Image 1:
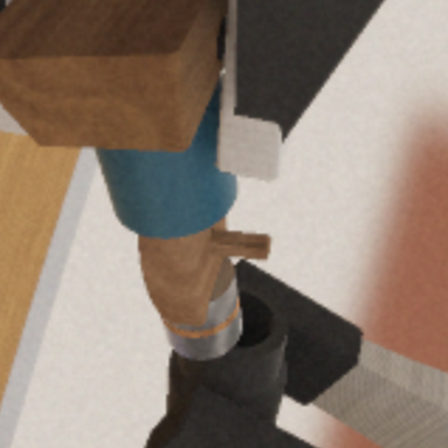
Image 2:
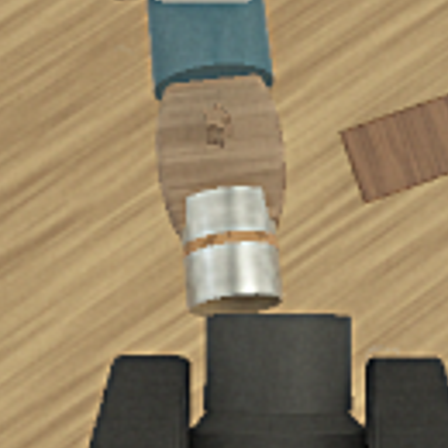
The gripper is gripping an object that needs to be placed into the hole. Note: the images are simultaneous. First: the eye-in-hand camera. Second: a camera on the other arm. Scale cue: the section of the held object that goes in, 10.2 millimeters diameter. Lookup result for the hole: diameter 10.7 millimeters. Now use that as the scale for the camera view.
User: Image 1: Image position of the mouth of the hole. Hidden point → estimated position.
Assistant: [235, 318]

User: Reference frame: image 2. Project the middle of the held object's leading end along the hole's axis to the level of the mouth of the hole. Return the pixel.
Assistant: [235, 317]

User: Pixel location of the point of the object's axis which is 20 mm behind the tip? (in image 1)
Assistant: [180, 220]

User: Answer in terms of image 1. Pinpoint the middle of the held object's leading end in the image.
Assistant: [204, 330]

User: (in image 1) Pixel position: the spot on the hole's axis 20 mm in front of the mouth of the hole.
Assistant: [251, 202]

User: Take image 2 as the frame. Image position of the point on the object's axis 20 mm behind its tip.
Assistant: [217, 121]

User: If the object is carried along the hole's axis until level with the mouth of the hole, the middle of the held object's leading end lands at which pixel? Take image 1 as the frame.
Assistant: [203, 335]

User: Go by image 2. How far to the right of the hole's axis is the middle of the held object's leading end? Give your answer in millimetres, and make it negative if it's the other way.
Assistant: -4

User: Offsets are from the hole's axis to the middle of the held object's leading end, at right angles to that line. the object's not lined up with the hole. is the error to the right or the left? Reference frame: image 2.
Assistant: to the left

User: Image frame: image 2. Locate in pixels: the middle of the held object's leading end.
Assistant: [235, 306]

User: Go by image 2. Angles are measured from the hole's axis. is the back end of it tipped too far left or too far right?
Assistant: left

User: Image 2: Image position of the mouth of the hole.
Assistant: [278, 316]

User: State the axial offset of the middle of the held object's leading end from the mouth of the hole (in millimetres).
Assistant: 1

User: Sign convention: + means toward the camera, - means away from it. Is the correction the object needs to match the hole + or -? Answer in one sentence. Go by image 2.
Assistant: The correction is +.

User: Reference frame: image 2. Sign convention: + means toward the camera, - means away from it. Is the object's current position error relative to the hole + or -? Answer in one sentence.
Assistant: The error is -.

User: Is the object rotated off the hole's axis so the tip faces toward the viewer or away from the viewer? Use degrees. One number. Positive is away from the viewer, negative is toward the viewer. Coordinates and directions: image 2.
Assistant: -9.8

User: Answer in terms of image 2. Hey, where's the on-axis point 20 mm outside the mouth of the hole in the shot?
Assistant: [279, 118]
